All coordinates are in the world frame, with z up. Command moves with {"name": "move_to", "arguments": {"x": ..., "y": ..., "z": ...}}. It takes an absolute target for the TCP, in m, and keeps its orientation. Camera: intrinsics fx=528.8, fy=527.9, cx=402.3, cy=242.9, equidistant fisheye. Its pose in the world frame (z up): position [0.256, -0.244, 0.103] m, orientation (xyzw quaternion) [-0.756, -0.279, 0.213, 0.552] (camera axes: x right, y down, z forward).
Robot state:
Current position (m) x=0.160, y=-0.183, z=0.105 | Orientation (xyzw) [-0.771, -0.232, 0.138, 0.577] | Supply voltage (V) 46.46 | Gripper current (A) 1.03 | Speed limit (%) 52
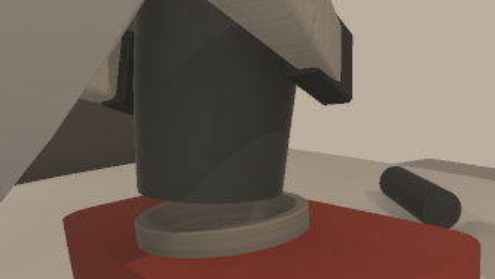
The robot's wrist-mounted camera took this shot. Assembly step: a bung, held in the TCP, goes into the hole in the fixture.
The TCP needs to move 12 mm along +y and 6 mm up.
{"name": "move_to", "arguments": {"x": 0.160, "y": -0.171, "z": 0.111}}
